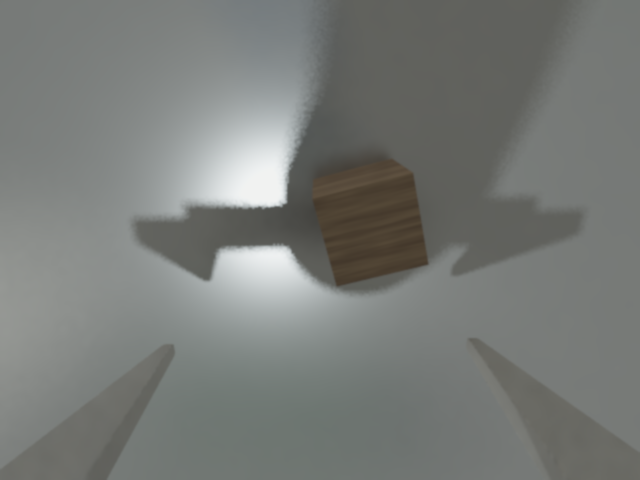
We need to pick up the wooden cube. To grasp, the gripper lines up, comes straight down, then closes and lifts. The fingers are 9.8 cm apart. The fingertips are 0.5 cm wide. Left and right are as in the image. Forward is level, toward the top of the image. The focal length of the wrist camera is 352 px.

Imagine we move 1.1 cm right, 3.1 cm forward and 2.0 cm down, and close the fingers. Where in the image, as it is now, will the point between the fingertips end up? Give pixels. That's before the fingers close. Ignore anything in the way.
(350, 238)

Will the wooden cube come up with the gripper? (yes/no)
yes
